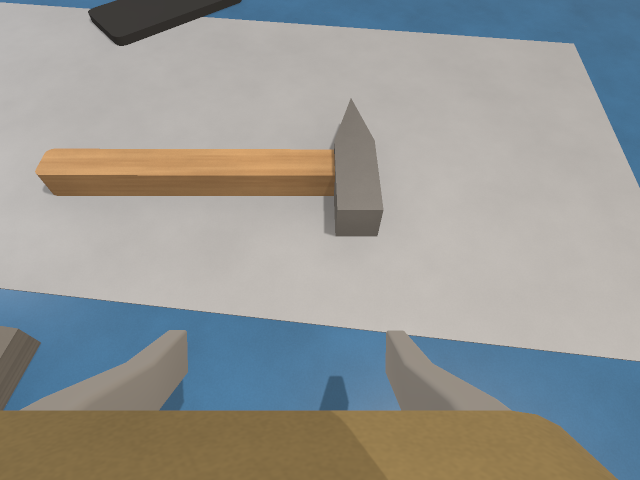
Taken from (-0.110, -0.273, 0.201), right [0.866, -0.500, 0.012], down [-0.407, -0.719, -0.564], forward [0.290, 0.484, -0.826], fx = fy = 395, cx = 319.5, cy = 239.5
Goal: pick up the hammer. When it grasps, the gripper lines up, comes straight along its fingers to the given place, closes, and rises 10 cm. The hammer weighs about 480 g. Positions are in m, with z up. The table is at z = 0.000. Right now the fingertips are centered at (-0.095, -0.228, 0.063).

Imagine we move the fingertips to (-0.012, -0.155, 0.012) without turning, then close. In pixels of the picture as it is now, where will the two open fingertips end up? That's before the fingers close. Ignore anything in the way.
(300, 210) and (414, 210)

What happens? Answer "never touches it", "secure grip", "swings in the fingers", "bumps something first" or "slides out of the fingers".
secure grip

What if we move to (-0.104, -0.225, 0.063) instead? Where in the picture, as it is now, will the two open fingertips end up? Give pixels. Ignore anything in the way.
(159, 355) and (359, 355)

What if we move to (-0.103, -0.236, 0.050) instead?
(183, 392) and (375, 392)

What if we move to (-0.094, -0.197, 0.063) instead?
(163, 283) and (342, 283)

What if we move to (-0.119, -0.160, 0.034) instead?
(108, 273) and (255, 274)

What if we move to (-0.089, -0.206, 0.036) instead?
(200, 320) and (359, 321)

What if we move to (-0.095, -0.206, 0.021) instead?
(195, 341) and (344, 341)

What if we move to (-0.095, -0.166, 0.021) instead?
(168, 275) and (303, 276)
